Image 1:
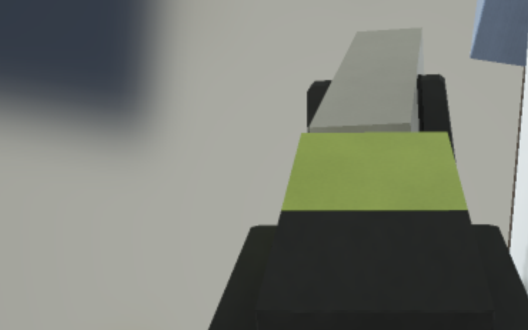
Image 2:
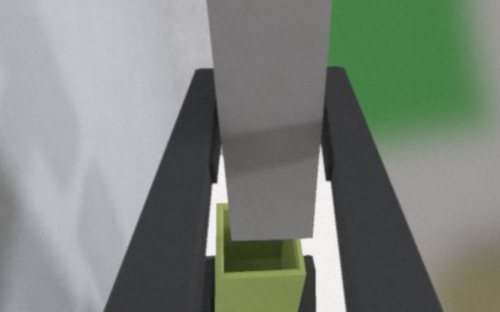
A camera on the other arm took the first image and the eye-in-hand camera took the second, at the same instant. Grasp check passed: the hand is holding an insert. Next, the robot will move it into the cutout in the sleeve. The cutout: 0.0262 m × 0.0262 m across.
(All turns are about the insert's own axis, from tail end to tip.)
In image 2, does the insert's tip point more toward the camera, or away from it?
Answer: away
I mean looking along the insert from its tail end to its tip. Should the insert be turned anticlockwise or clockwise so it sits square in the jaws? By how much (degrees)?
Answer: 0 degrees
